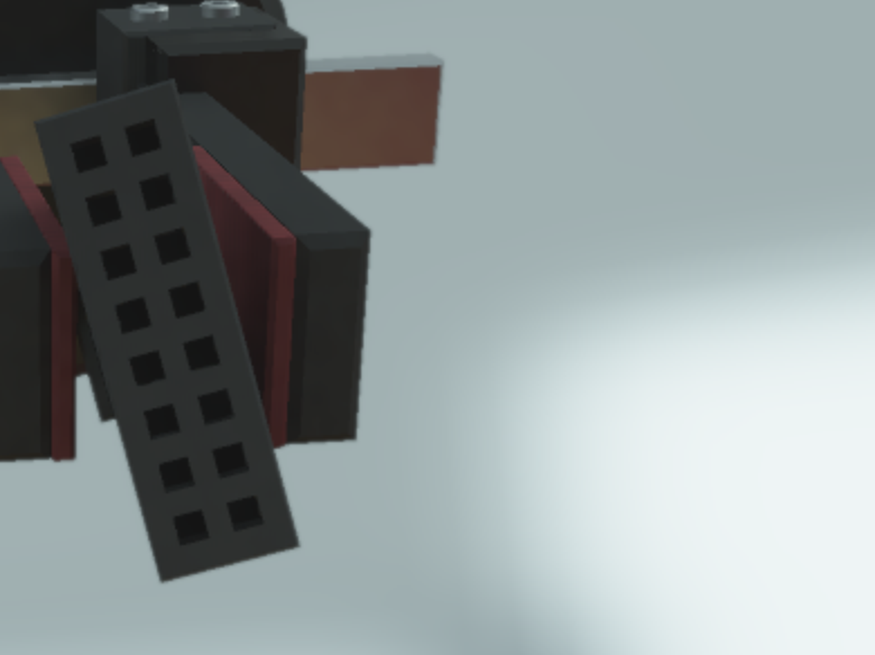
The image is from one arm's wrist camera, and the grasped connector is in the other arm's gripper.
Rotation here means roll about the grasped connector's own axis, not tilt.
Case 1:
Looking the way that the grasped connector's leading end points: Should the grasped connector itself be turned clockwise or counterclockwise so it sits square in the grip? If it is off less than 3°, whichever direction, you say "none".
counterclockwise
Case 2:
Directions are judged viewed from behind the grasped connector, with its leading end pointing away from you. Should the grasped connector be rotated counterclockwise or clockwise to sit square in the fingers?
counterclockwise
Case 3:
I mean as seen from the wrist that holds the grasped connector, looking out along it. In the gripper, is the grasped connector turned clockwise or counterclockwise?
clockwise
